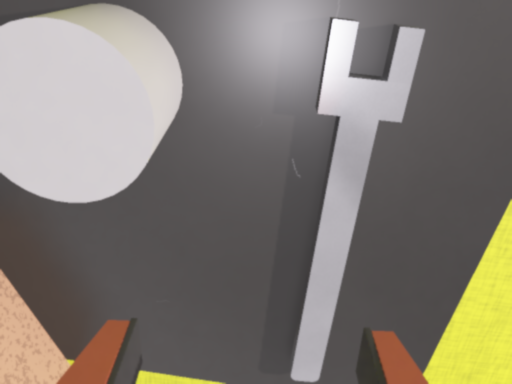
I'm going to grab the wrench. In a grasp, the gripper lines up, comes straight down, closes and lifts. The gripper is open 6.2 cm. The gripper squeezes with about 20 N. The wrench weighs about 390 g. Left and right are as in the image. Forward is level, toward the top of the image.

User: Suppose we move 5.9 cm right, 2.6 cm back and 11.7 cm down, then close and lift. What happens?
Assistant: It's held firmly, and lifts cleanly.

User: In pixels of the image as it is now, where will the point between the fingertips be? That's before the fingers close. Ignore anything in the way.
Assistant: (366, 220)

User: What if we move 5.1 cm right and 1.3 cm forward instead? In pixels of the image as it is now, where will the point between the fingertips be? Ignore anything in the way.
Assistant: (440, 311)

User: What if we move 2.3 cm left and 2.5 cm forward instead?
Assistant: (159, 271)

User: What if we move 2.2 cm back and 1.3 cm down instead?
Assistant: (251, 363)

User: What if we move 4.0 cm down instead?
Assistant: (253, 262)

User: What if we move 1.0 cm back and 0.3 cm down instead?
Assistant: (250, 362)
